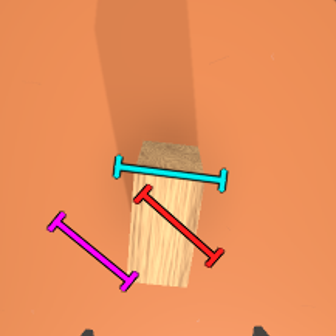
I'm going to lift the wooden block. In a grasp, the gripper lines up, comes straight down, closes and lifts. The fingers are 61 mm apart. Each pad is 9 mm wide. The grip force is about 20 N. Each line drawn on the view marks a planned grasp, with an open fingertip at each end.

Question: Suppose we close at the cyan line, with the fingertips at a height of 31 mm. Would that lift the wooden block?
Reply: Yes.
